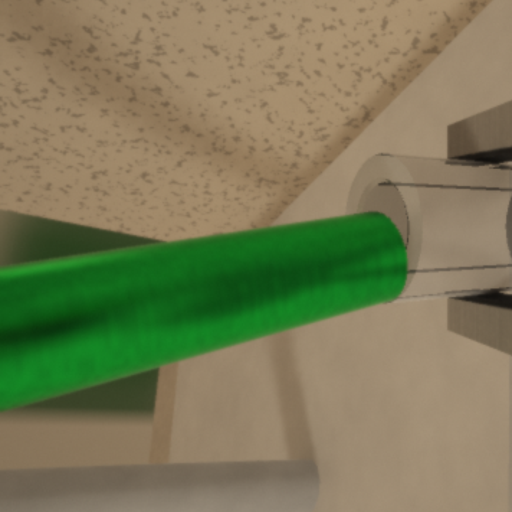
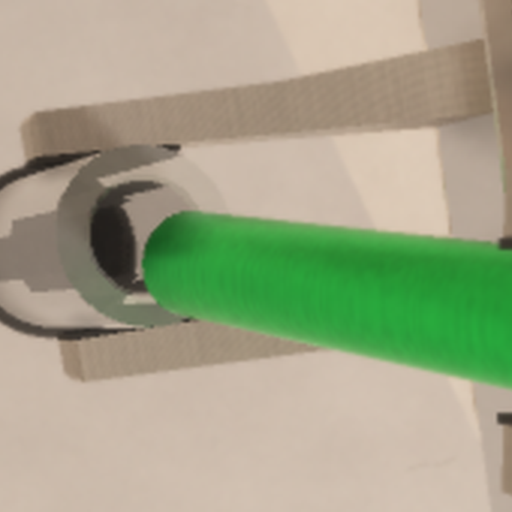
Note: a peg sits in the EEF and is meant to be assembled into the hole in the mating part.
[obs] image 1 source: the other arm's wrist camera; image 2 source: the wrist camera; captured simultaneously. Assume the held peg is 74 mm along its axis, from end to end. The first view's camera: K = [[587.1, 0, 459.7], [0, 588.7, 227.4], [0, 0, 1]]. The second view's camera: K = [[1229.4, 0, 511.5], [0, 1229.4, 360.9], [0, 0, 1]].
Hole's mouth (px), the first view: (379, 228)
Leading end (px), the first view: (378, 256)
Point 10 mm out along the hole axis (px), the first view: (312, 228)
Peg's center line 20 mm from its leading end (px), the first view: (229, 288)
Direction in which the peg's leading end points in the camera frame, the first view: [0.71, -0.14, 0.69]
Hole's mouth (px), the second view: (148, 236)
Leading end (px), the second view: (191, 263)
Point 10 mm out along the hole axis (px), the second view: (183, 231)
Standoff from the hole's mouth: 0.0023 m
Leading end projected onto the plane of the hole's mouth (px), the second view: (183, 264)
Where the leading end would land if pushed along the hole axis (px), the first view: (393, 255)
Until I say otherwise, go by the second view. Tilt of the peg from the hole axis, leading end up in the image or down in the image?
Up
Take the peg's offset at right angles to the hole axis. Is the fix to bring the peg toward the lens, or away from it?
Toward the lens, 3.6 mm.
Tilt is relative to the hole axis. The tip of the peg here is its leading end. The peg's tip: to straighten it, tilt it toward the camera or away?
Away, by 5°.
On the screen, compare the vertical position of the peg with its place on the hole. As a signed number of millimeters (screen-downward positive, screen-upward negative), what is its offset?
+3.7 mm
